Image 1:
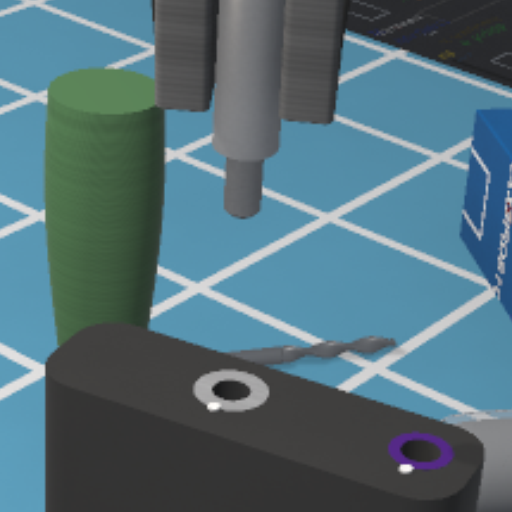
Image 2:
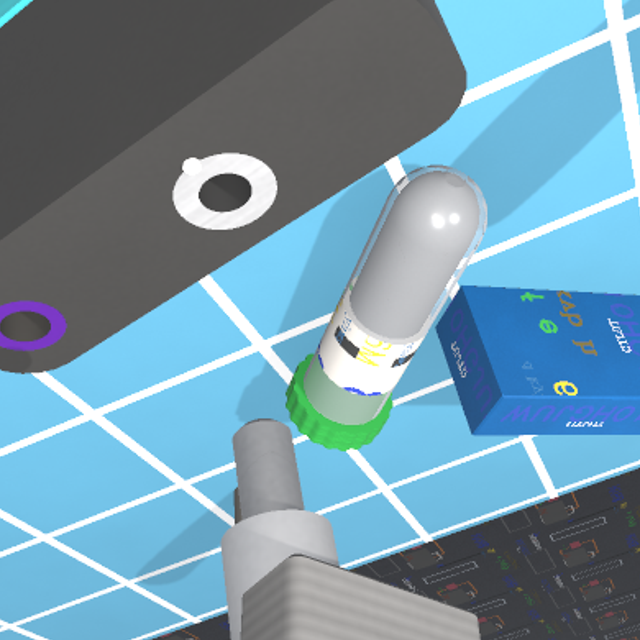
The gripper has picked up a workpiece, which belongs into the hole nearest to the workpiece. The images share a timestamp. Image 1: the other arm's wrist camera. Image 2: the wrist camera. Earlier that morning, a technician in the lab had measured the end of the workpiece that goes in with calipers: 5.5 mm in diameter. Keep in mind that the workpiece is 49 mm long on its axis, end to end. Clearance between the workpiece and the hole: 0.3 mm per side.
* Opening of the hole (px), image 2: [225, 192]
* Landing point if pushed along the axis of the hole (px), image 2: [215, 189]
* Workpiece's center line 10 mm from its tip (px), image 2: [275, 526]
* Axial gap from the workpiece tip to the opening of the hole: 31.9 mm
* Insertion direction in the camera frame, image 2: [-0.19, -0.79, 0.58]
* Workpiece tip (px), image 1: [241, 212]
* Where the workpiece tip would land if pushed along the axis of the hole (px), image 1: [230, 395]
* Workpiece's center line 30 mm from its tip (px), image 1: [253, 22]
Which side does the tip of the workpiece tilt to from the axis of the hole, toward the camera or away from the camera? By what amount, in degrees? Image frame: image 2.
Away, 1°
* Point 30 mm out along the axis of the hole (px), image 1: [242, 219]
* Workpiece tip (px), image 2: [260, 429]
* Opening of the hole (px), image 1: [231, 390]
